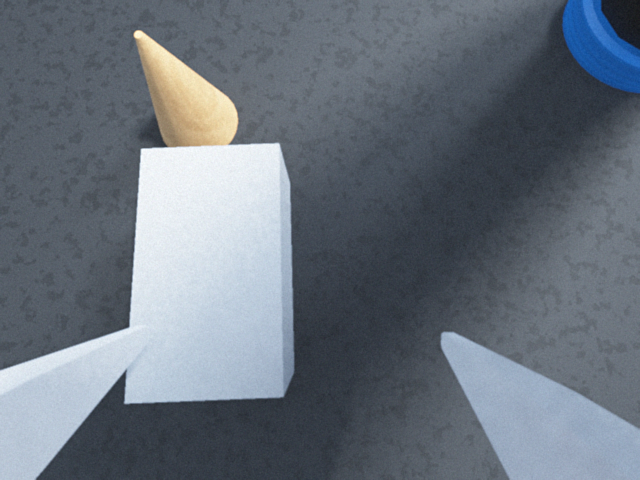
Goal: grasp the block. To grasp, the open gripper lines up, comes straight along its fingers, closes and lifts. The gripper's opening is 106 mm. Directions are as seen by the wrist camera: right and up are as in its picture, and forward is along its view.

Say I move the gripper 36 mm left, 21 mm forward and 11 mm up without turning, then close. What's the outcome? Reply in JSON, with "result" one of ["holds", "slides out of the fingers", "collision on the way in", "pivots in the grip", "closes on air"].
{"result": "holds"}
